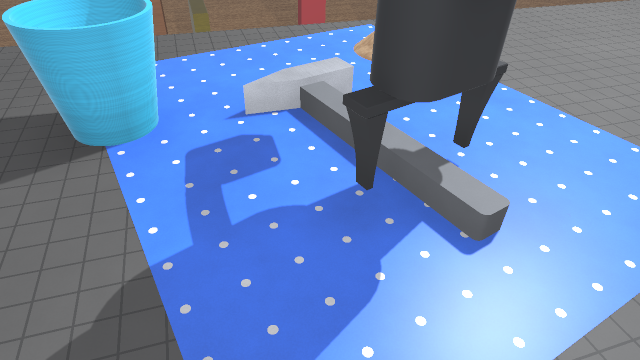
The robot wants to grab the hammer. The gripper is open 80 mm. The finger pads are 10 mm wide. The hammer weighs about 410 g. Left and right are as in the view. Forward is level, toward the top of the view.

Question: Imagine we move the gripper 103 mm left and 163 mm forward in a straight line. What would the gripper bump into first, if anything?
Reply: The hammer
